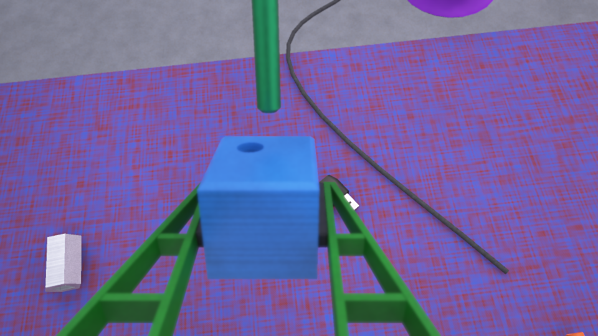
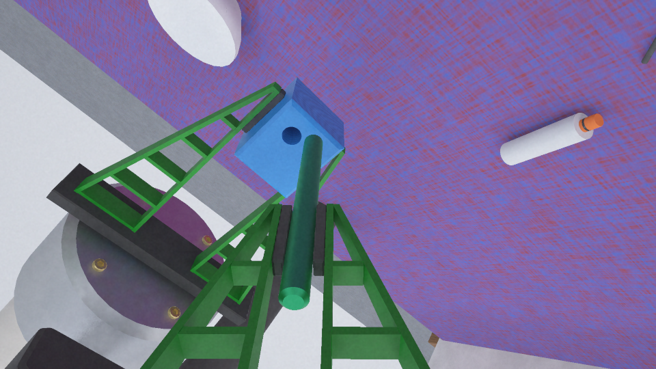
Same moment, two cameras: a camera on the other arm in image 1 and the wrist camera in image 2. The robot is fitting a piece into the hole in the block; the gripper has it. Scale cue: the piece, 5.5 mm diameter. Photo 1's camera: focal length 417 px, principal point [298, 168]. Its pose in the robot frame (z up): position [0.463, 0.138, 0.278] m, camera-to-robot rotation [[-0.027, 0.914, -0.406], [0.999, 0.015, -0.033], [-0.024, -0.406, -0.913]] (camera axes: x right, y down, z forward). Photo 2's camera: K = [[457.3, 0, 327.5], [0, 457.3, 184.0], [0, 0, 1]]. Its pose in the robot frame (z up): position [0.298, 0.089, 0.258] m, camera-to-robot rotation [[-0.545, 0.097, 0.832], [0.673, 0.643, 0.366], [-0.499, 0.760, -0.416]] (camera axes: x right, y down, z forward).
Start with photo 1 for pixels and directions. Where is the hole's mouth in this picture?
[250, 147]

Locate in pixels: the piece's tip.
[269, 110]

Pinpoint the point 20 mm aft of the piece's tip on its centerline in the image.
[265, 20]

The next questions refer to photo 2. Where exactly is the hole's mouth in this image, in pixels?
[291, 135]

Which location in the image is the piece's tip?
[313, 141]

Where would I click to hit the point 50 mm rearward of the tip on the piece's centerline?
[300, 248]

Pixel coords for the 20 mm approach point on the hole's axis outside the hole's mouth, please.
[285, 166]

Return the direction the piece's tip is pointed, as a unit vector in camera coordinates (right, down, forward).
[0.03, -0.51, 0.86]

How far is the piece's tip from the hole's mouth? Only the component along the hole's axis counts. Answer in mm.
6.8 mm

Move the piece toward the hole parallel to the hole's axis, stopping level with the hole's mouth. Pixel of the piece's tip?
[314, 132]

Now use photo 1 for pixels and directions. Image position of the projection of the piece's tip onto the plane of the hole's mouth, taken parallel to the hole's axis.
[270, 138]

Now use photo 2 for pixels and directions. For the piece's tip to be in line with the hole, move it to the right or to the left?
left

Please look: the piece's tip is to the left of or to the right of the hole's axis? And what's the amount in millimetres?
right, 6.8 mm

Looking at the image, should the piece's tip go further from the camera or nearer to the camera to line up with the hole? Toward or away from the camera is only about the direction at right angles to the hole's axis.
further

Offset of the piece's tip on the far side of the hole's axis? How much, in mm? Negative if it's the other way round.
-2.4
